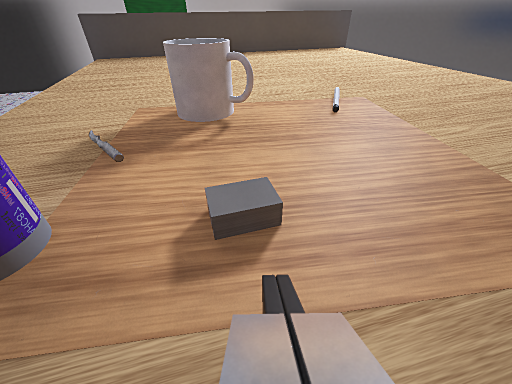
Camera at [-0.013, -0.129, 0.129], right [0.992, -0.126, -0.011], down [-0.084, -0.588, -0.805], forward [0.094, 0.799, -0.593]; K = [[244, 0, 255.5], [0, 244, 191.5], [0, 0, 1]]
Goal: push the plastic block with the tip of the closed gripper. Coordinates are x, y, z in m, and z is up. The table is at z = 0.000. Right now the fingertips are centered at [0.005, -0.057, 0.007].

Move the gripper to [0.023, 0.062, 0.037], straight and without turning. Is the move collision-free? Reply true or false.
false

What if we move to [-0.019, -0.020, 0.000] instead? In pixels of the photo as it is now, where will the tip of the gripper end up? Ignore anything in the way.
[229, 252]

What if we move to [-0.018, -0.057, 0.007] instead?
[232, 298]
